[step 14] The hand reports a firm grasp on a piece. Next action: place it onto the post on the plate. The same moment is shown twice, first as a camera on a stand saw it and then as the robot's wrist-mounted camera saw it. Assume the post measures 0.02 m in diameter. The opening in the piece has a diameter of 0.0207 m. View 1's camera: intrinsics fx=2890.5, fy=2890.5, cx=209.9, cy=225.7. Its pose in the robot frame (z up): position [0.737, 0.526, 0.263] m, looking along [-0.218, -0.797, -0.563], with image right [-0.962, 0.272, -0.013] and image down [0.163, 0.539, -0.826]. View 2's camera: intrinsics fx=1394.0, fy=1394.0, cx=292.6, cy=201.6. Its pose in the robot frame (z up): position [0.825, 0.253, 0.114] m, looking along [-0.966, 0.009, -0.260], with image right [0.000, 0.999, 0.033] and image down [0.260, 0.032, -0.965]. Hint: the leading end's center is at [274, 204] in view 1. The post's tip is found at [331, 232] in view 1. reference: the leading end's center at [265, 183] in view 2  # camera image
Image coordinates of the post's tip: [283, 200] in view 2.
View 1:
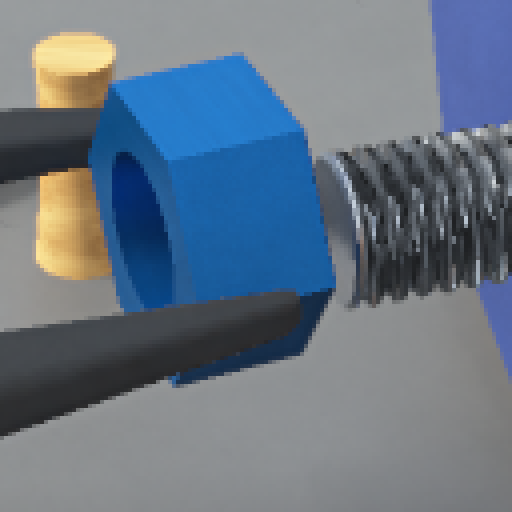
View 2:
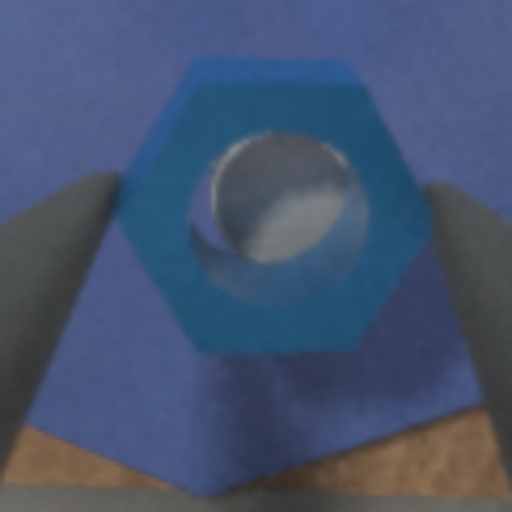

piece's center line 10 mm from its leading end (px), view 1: [197, 222]
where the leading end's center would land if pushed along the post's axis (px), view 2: [266, 171]
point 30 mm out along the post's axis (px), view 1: [89, 273]
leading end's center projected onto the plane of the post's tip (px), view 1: [325, 195]
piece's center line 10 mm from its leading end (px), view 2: [273, 205]

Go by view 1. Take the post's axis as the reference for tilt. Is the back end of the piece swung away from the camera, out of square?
No

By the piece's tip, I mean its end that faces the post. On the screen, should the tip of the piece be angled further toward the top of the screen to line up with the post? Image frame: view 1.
No

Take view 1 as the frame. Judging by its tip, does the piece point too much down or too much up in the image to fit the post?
up
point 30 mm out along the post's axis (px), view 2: [282, 270]

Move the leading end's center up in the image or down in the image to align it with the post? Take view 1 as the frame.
down
